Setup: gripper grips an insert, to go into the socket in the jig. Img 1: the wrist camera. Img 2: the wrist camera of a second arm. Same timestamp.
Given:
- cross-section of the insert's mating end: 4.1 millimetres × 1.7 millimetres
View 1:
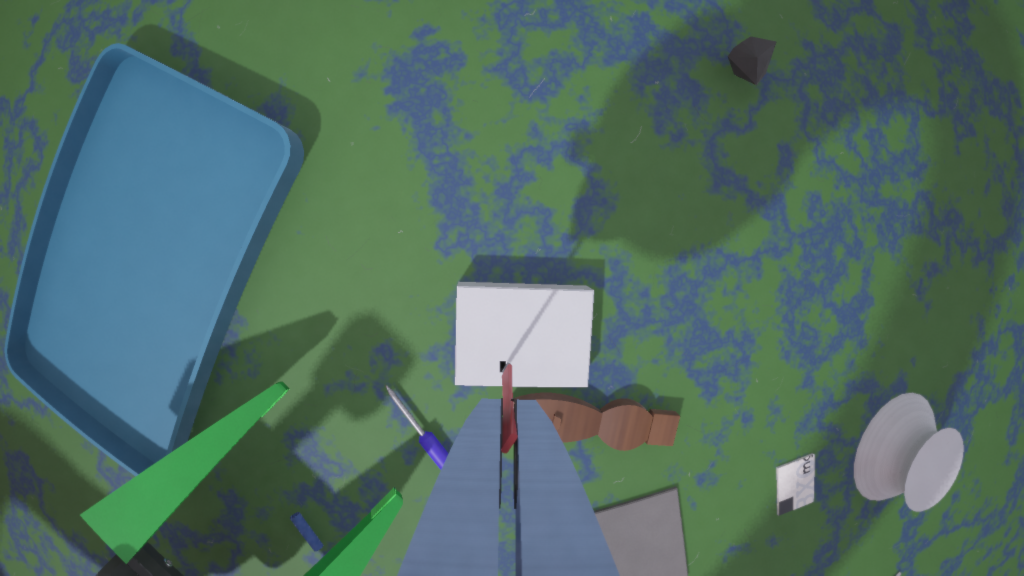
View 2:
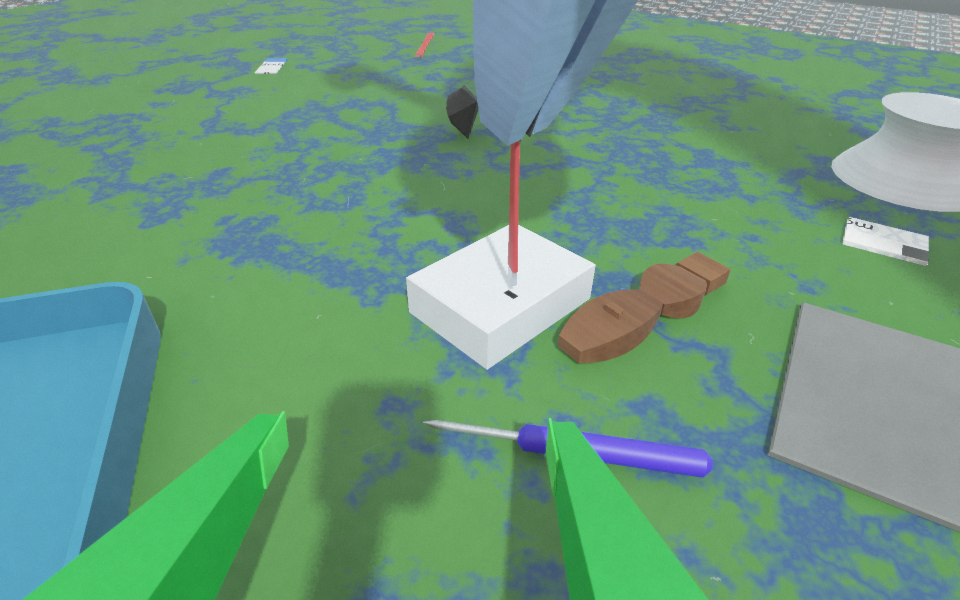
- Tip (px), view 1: (506, 367)
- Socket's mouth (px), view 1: (502, 366)
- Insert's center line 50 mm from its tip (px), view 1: (508, 408)
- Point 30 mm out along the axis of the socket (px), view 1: (506, 388)
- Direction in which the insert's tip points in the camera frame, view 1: [-0.02, -0.12, 0.99]
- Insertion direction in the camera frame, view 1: [-0.06, -0.12, 0.99]
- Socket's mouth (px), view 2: (510, 294)
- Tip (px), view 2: (512, 282)
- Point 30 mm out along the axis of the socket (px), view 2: (515, 217)
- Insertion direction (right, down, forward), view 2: [-0.01, 0.79, 0.62]
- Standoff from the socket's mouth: 3.8 mm
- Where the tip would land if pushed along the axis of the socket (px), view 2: (511, 291)
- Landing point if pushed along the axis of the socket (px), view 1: (506, 364)
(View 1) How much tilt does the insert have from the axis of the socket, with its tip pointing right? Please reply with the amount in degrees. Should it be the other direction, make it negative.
+2
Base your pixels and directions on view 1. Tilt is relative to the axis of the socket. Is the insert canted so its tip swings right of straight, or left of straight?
Right
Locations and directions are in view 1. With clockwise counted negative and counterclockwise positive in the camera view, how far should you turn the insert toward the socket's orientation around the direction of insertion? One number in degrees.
+28°
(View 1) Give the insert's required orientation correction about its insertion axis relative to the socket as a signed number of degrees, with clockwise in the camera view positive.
-28°
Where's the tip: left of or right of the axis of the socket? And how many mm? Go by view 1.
Right, 1.6 mm
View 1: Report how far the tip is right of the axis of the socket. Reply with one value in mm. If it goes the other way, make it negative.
+1.6
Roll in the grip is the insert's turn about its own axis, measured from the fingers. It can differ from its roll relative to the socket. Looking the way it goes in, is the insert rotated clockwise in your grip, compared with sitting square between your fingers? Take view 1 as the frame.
Yes
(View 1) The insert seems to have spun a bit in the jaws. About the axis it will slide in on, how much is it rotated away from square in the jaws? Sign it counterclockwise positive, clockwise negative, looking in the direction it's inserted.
-28°
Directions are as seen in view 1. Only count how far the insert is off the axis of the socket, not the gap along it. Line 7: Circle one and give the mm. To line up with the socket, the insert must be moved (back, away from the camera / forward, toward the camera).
Back, away from the camera, 0.6 mm
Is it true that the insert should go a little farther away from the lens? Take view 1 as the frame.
Yes
